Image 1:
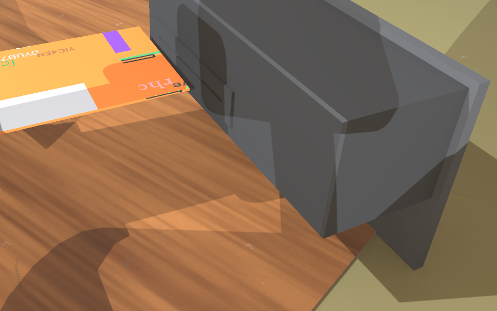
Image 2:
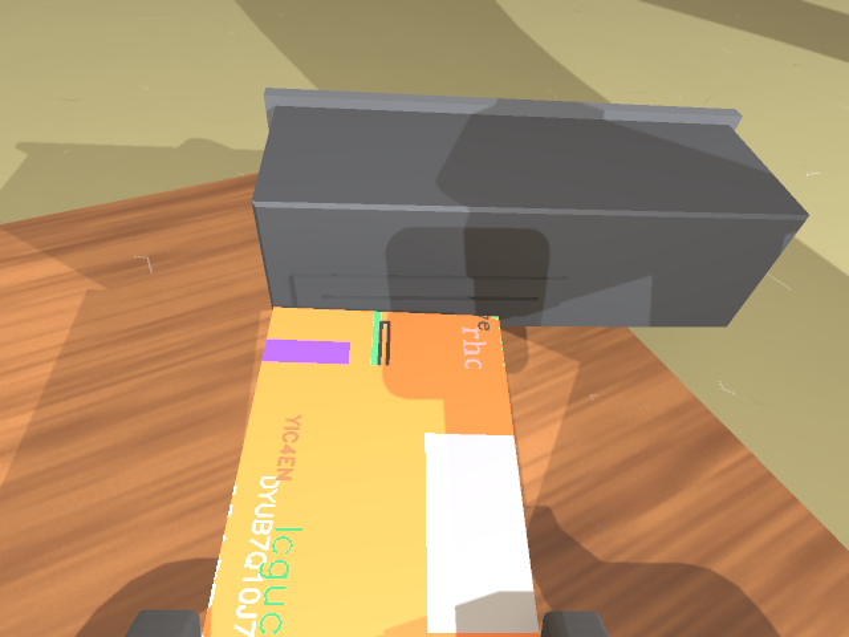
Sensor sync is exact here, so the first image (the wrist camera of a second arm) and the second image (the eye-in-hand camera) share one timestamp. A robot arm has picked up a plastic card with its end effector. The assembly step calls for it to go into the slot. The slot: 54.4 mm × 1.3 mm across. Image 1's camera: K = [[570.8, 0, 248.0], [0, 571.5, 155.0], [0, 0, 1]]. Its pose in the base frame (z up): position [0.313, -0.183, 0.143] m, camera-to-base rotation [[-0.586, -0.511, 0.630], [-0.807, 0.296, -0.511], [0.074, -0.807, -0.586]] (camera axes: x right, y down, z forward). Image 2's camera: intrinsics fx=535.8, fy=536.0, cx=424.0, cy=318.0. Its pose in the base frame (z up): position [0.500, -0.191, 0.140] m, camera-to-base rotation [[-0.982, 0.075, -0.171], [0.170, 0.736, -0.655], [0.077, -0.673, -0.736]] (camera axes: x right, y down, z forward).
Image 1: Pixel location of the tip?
(162, 55)
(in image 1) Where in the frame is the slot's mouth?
(187, 66)
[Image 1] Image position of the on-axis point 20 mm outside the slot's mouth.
(135, 76)
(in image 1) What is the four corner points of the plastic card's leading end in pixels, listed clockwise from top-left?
(140, 27), (188, 86), (188, 88), (141, 29)
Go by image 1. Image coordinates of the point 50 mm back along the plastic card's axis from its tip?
(25, 83)
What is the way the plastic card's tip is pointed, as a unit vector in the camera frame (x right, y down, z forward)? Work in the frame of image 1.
[0.89, -0.26, 0.37]
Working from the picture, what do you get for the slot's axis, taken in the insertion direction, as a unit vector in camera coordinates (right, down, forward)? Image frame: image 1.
[0.86, -0.24, 0.44]
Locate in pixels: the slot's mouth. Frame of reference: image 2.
(432, 298)
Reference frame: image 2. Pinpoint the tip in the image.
(387, 312)
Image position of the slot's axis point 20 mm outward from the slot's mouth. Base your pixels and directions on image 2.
(439, 361)
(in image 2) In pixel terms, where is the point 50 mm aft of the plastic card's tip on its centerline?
(379, 523)
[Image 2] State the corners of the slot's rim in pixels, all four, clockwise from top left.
(325, 295), (535, 297), (534, 300), (326, 299)
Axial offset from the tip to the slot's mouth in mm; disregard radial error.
5.0 mm
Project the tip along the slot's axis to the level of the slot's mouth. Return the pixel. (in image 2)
(387, 297)
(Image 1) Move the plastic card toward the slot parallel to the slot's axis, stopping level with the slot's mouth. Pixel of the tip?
(175, 53)
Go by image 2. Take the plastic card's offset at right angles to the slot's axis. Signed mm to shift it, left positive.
-11.2 mm
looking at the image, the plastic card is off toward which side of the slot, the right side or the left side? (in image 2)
the left side
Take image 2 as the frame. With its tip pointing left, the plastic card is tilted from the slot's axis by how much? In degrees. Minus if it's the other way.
-3
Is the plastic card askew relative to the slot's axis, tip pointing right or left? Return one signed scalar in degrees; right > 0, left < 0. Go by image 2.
3
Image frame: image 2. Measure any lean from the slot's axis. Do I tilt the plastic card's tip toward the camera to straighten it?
No.
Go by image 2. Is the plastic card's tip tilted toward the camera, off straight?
Yes.
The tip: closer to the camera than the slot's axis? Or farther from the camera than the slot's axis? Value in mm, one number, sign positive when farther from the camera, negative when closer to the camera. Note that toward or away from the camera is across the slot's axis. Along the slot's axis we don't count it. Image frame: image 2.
-1.3
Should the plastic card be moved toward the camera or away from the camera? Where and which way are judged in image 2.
away from the camera
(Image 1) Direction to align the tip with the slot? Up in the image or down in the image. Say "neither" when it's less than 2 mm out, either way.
Down
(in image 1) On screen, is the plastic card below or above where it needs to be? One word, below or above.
above
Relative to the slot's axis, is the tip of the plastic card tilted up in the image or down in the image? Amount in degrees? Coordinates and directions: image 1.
Up, 1 deg
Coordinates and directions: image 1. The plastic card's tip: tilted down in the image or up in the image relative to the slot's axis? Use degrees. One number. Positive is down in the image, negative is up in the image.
-1
